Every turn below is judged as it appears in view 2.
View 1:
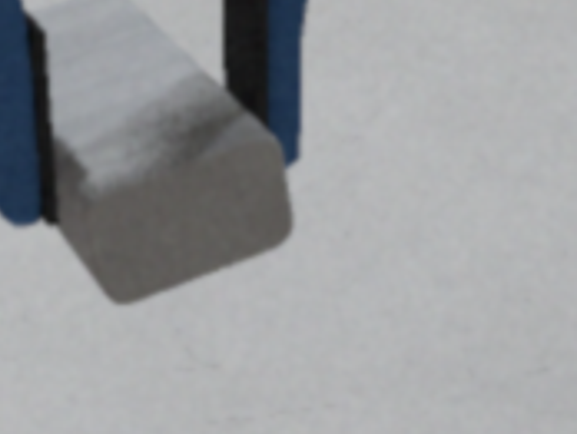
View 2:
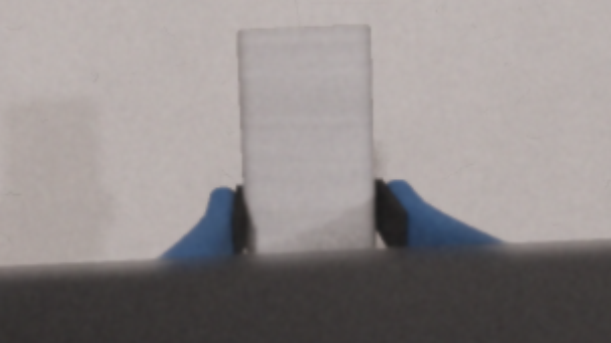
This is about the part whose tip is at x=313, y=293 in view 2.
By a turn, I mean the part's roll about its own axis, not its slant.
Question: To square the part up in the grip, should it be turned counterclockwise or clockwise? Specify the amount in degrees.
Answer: counterclockwise, 10 degrees
